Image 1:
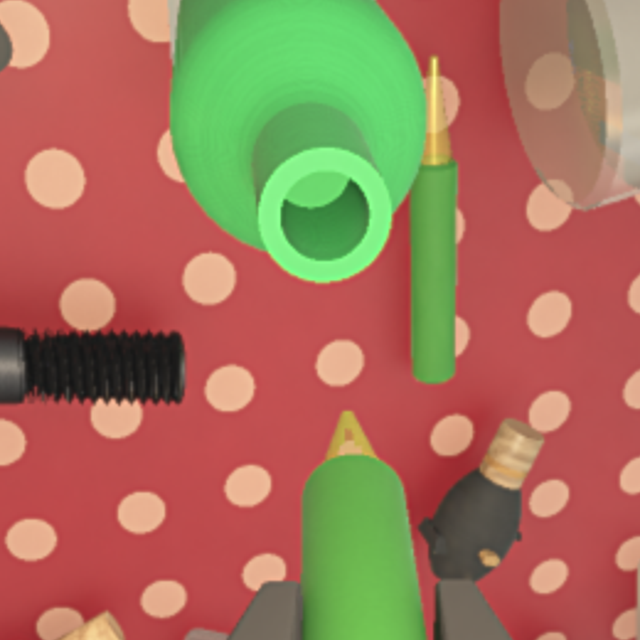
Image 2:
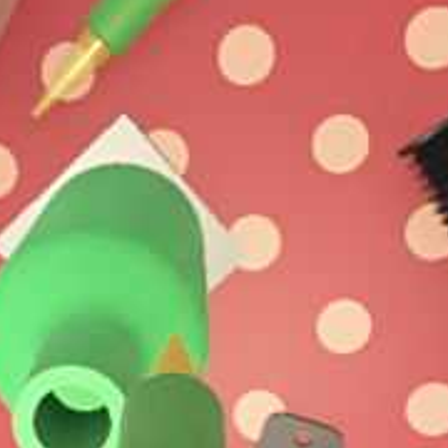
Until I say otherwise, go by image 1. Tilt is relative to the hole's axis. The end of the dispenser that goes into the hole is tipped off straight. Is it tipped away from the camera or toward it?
away

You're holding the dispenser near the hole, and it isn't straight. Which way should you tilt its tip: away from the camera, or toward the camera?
toward

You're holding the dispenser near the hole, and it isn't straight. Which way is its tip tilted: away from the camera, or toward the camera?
away

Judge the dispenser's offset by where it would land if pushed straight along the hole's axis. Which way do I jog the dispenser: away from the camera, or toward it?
toward

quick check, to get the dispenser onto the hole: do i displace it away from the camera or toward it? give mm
toward the camera, 19 mm

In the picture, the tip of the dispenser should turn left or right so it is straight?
left

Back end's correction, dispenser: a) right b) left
a

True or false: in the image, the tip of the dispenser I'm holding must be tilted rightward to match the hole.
False
